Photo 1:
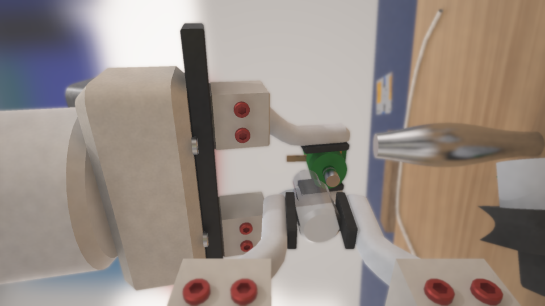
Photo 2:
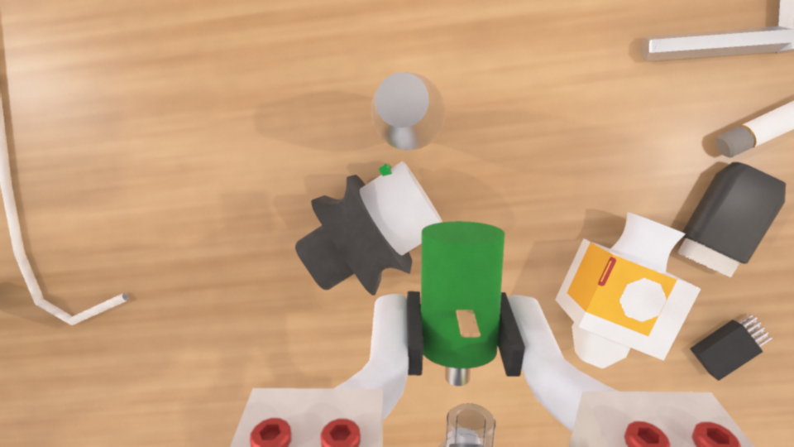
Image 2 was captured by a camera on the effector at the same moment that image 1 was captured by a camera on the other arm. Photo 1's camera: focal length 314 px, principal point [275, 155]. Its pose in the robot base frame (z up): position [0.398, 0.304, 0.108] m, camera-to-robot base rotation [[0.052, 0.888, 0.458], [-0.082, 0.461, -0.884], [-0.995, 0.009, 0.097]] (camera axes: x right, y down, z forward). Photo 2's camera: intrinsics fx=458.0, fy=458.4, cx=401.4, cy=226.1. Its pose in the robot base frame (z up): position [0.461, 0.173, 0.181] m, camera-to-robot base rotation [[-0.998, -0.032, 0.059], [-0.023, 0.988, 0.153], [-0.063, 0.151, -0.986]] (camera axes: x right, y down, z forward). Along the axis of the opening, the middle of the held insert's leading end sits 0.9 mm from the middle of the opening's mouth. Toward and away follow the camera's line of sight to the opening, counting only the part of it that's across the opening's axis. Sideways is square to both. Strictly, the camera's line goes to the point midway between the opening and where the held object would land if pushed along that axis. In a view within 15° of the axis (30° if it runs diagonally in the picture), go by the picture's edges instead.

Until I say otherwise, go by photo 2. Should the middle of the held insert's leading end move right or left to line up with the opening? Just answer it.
right
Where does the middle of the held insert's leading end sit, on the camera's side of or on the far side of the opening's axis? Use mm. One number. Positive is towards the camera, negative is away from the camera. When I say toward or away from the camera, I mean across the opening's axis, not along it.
-9
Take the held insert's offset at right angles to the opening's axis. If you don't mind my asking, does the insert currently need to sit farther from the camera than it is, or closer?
closer
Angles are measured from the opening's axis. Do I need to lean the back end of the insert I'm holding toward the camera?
Yes.
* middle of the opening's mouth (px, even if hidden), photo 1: [305, 180]
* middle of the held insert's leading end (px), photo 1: [333, 181]
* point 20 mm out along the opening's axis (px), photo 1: [296, 152]
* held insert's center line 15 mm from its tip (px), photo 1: [324, 160]
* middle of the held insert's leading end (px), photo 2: [457, 378]
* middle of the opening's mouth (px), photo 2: [471, 418]
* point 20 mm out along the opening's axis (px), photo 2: [478, 315]
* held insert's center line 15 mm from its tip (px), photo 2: [460, 307]
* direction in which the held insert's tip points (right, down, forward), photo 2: [0.00, 0.96, 0.29]
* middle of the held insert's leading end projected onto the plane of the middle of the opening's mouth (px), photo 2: [457, 382]
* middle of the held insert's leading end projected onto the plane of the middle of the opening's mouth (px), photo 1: [333, 182]
